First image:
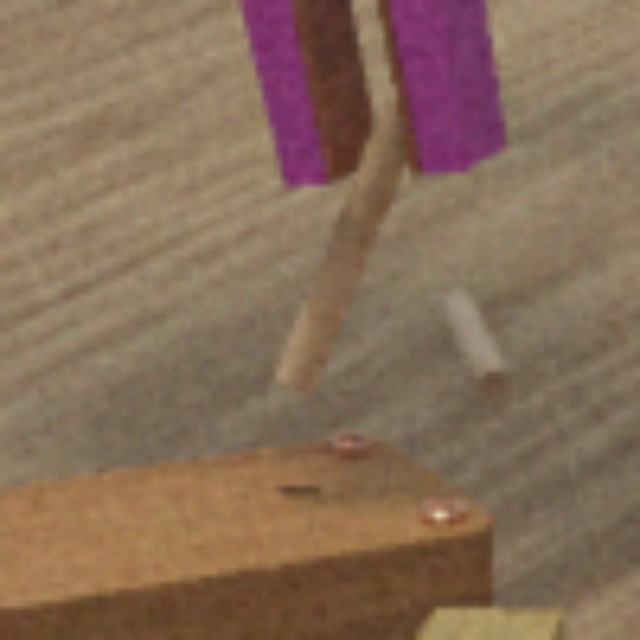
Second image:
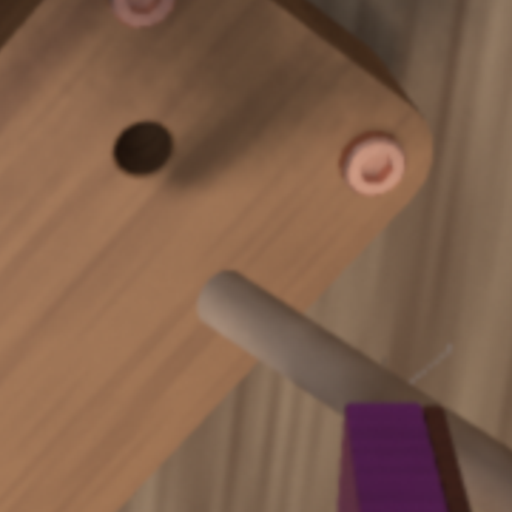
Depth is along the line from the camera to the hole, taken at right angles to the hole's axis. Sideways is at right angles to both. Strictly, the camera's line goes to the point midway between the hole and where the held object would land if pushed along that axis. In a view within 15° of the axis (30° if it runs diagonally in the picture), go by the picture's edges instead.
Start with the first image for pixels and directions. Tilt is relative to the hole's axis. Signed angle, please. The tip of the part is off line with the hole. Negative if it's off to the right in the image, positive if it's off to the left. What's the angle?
22°

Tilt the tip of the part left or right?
Right

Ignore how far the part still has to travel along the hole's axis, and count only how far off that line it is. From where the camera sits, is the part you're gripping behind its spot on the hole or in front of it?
In front

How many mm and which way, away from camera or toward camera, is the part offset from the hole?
6 mm toward the camera.

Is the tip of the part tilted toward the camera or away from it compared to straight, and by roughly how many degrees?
Away from the camera, 11°

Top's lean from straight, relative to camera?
11° toward the camera.
